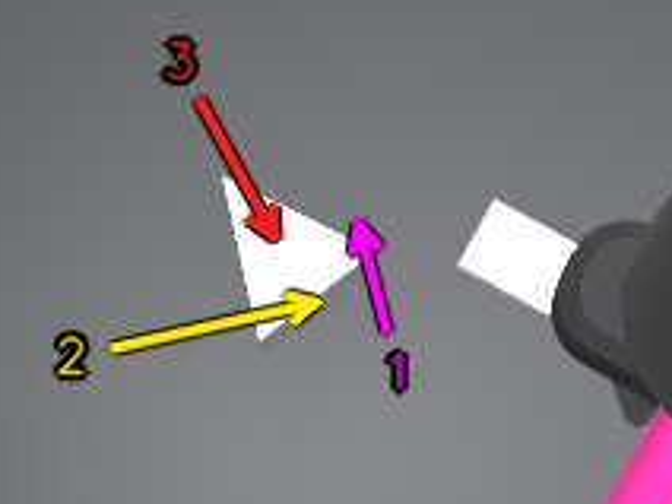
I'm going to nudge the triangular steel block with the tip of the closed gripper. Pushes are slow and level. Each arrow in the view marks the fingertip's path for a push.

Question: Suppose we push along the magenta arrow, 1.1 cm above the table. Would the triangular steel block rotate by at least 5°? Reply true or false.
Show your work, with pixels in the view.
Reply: The push goes from (386, 330) to (358, 224).
In the view, it goes mostly up.
The center of mass is at (287, 264).
The push's line passes right of the center of mass.
Pushing up, right of the center of mass, turns it counterclockwise.
Answer: true
